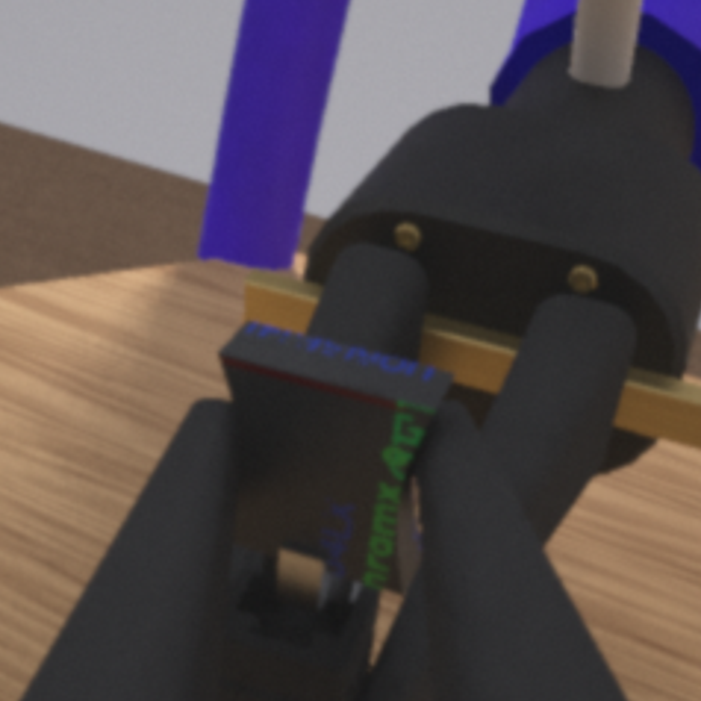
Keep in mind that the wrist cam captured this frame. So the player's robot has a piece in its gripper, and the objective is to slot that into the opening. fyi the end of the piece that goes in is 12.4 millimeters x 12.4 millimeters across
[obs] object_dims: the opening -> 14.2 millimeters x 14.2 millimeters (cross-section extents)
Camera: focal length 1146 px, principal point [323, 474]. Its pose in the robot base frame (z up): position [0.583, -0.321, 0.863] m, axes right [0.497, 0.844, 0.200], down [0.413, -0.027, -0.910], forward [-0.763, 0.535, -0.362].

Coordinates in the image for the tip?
[313, 580]
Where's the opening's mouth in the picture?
[296, 603]
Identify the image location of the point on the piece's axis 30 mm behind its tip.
[334, 385]
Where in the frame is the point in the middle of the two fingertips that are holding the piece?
[327, 436]
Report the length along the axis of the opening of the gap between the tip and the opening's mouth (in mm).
2.5 mm
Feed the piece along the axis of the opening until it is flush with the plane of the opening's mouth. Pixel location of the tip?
[311, 595]
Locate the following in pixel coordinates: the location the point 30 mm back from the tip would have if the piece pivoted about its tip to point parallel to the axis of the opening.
[332, 385]
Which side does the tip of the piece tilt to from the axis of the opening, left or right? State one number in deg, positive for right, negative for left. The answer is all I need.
0
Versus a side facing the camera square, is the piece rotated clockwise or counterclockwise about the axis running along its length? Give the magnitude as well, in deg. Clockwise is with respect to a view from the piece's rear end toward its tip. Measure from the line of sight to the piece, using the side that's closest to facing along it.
Clockwise, 17 deg
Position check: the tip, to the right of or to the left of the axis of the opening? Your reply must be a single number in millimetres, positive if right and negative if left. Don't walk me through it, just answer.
2.0
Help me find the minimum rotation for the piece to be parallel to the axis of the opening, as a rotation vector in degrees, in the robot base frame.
[0, 0, 0]
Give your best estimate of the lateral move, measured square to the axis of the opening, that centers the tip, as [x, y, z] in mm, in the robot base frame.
[0.6, -2.6, -0.7]
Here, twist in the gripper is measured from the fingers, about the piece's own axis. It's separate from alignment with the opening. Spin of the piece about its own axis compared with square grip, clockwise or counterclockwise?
Clockwise
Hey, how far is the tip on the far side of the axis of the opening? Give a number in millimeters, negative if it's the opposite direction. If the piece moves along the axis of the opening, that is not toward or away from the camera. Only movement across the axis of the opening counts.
1.9
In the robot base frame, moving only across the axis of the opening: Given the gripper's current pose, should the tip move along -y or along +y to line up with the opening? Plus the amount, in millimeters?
-y, 2.6 mm
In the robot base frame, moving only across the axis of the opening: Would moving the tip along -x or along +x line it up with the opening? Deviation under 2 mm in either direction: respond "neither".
neither
